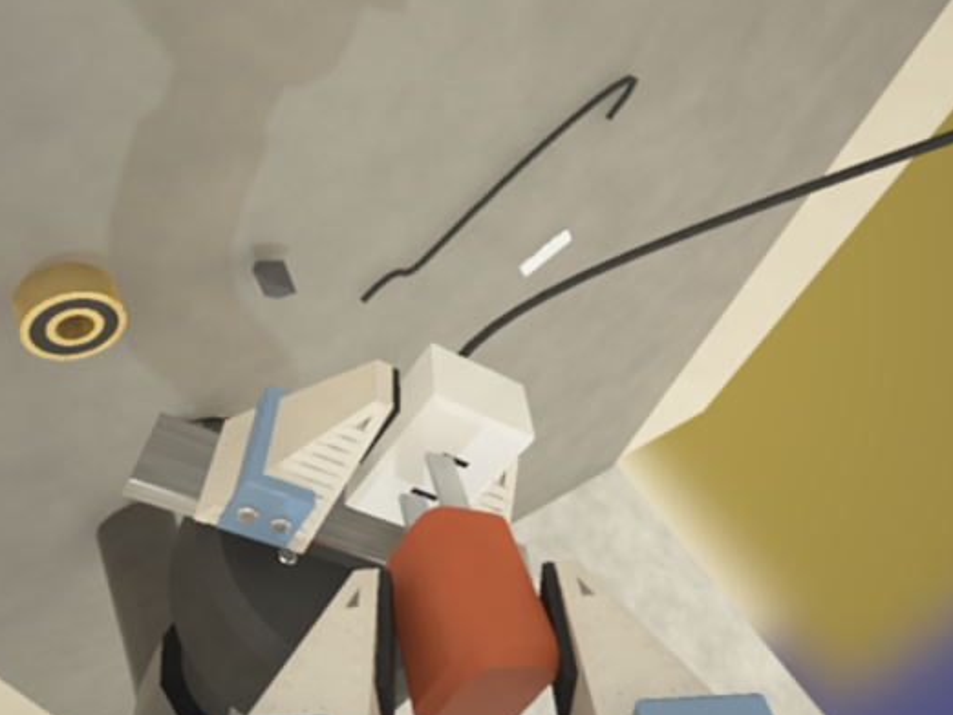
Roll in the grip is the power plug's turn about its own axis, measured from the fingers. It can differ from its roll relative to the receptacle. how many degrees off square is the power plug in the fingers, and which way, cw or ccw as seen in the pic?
30° cw
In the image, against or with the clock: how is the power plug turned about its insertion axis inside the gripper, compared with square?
with the clock
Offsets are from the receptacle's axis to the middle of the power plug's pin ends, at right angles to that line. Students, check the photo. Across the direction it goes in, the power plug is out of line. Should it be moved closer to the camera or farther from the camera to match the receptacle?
Farther
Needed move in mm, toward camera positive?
-3 mm
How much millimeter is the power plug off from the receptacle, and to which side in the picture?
3 mm to the left
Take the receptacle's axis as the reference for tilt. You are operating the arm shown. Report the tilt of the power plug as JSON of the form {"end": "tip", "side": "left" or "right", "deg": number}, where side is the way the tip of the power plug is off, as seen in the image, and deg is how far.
{"end": "tip", "side": "left", "deg": 12}
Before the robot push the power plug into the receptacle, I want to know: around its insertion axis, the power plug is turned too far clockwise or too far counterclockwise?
Too far counterclockwise
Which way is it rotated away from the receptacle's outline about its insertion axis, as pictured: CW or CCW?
CCW
